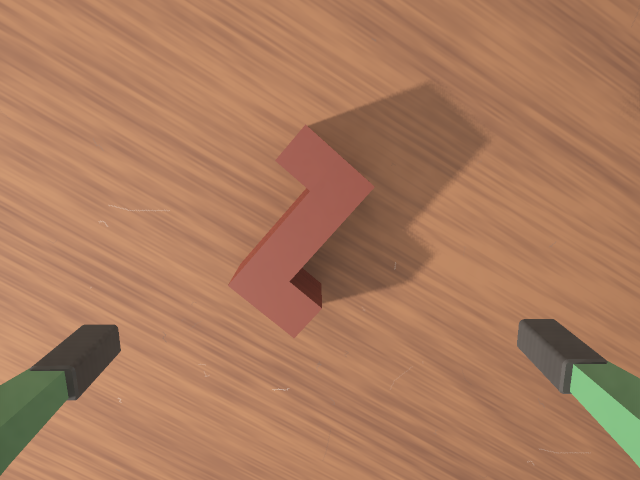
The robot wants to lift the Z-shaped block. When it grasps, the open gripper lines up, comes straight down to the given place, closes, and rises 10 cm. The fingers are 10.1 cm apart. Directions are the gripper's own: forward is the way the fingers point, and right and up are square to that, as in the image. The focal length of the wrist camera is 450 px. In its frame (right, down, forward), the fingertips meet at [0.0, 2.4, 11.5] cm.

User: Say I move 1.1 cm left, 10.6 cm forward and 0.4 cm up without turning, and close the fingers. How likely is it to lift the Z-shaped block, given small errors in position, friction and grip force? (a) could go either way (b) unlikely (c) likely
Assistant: c

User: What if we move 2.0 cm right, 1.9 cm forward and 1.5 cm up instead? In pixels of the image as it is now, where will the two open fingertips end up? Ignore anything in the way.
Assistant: [211, 258] and [561, 254]

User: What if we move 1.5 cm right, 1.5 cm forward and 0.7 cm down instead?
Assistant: [197, 337] and [544, 332]

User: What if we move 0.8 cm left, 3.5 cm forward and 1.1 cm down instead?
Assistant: [144, 322] and [445, 319]
